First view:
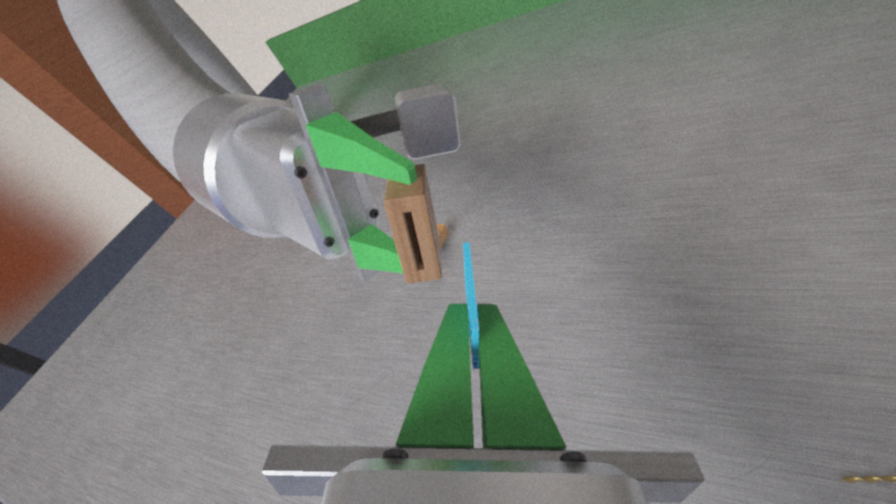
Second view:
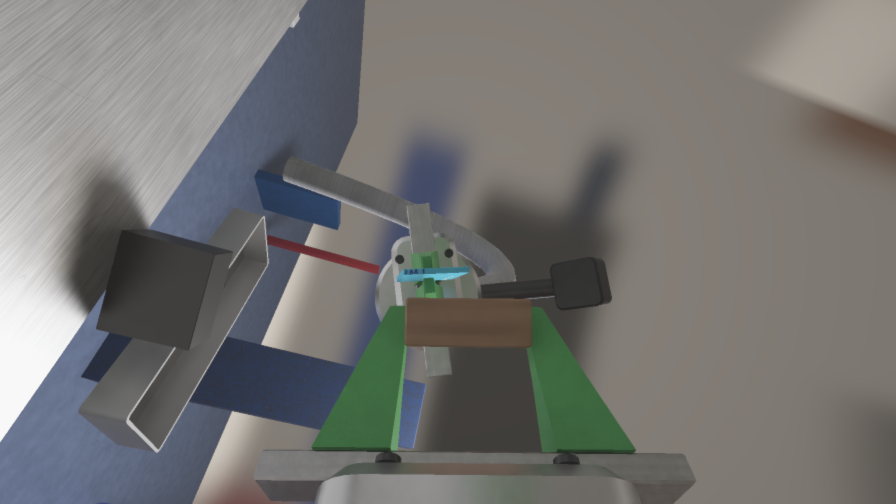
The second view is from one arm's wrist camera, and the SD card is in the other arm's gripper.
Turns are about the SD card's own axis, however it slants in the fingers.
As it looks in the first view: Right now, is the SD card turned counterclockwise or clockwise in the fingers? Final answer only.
counterclockwise
